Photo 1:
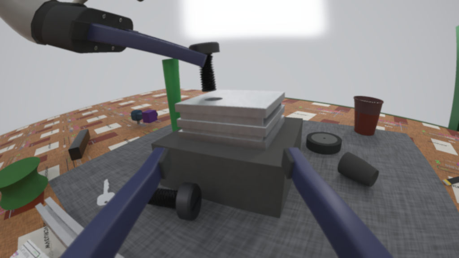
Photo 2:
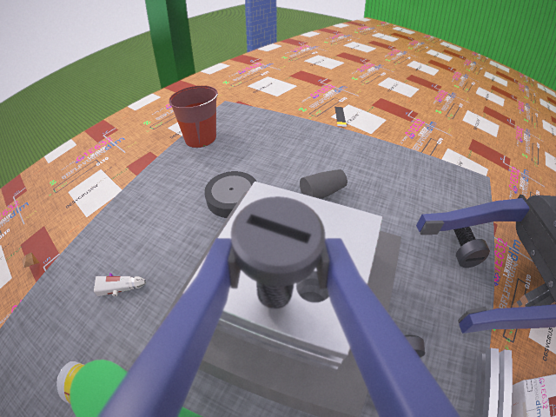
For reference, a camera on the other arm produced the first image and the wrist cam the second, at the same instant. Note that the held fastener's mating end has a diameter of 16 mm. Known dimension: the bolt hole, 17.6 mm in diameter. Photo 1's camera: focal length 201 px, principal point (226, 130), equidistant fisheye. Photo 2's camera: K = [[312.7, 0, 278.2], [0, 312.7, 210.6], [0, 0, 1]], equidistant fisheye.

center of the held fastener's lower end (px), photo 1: (209, 90)
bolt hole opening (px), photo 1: (213, 99)
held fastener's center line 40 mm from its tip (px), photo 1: (204, 52)
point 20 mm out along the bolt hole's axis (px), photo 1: (212, 77)
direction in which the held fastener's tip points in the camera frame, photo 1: [0.10, 0.93, 0.37]
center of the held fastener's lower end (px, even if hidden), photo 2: (274, 293)
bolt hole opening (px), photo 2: (314, 286)
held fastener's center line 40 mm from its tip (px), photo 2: (277, 243)
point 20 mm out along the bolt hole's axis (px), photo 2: (318, 263)
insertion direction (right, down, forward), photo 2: [0.00, 0.68, 0.74]
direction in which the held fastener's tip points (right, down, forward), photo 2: [-0.04, 0.64, 0.77]
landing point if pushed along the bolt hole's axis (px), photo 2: (274, 299)
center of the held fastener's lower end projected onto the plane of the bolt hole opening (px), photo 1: (209, 95)
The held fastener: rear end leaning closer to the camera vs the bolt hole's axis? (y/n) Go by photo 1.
yes
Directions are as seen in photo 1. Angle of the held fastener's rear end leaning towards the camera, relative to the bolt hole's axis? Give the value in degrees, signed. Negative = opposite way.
2
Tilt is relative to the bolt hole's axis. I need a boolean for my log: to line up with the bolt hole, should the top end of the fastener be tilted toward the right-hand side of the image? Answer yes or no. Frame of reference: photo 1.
yes
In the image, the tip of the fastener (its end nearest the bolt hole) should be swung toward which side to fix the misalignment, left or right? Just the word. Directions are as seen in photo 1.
left
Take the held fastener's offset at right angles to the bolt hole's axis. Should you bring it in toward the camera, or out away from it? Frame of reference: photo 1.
In toward the camera
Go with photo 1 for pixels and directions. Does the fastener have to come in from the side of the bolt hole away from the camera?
Yes
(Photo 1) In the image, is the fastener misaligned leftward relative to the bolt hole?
Yes
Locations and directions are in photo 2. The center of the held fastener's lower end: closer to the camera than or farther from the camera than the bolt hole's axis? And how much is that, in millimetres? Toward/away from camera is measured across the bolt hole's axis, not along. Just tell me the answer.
closer, 9 mm
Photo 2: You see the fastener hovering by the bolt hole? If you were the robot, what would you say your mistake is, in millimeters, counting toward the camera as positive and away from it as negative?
+9 mm
